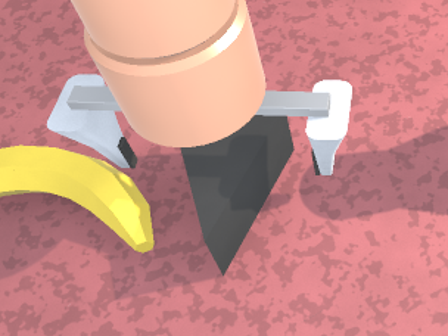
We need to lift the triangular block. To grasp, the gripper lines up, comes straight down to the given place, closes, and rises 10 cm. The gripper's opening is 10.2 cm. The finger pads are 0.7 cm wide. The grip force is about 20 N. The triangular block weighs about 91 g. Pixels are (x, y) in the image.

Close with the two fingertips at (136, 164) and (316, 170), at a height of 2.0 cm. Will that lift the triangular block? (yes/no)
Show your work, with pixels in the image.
Way in: clear.
The fingers overlap it by 1.7 cm from their tips.
Width at the pads: 4.4 cm
Once gripped, the pads press on it about 20° from head-on.
Weight: about 91 g
Center of mass: (228, 169), 0.1 cm horizontally from the middle of where it's gripped
The pads can hold that.
Answer: yes
